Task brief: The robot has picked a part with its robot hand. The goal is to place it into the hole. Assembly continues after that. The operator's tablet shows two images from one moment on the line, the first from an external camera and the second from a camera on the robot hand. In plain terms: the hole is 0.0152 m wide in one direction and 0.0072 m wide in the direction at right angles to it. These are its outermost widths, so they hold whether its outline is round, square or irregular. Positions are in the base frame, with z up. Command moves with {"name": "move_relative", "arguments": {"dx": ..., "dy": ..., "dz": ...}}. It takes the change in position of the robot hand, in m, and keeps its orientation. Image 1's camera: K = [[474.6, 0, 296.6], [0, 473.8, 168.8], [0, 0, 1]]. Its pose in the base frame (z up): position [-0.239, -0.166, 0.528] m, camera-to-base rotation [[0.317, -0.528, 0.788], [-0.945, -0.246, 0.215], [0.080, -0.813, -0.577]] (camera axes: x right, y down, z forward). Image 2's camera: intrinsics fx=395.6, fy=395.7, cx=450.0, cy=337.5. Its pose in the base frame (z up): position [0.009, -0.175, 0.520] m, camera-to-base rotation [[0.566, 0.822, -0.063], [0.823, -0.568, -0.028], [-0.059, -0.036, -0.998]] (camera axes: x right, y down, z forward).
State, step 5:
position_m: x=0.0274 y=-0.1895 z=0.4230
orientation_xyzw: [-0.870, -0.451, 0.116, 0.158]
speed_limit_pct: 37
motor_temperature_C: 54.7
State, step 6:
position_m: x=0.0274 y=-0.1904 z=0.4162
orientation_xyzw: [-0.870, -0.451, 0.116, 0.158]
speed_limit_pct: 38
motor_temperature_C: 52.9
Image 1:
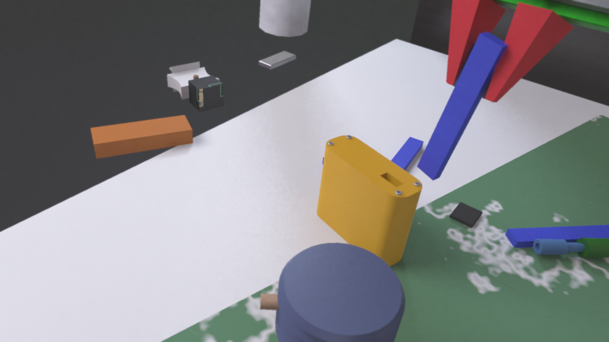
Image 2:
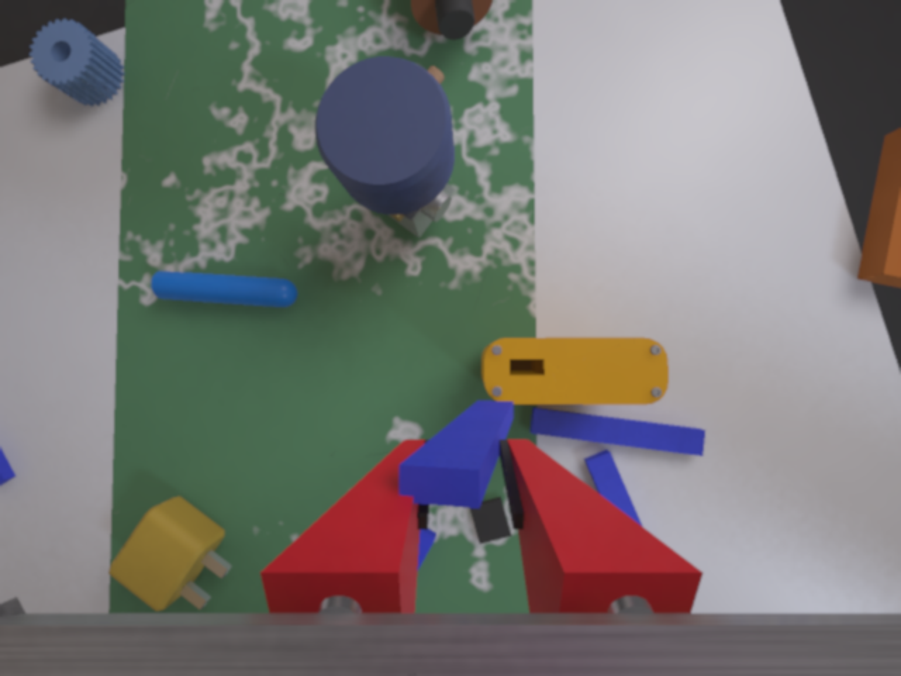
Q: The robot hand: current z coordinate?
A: 0.4162 m
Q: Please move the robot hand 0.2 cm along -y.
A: {"name": "move_relative", "arguments": {"dx": 0.0000, "dy": -0.0020, "dz": 0.0000}}
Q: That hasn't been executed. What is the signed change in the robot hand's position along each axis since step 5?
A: x=0.0000 y=-0.0009 z=-0.0068
